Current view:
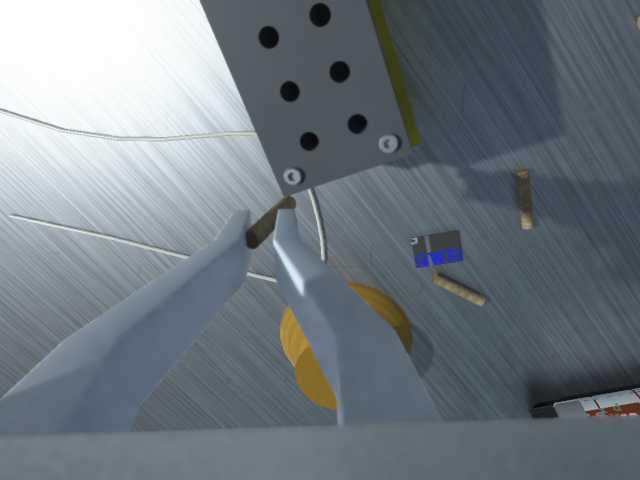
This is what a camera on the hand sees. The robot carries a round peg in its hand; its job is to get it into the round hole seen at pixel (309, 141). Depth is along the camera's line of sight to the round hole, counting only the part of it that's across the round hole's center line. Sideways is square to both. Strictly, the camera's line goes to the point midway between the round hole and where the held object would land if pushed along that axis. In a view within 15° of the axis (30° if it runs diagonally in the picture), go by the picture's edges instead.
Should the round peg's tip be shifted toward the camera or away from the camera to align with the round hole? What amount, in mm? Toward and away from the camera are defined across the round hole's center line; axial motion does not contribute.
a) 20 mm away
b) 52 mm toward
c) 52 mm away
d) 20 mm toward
d

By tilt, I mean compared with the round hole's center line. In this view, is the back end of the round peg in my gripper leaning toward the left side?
Yes

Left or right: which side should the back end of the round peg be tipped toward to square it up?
Right

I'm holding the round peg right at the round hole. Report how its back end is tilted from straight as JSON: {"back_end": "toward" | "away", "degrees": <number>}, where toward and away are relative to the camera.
{"back_end": "away", "degrees": 5}
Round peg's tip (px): (288, 203)
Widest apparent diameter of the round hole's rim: 20 px
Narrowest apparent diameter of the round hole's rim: 19 px
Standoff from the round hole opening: 1 mm
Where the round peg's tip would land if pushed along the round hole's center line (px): (289, 202)
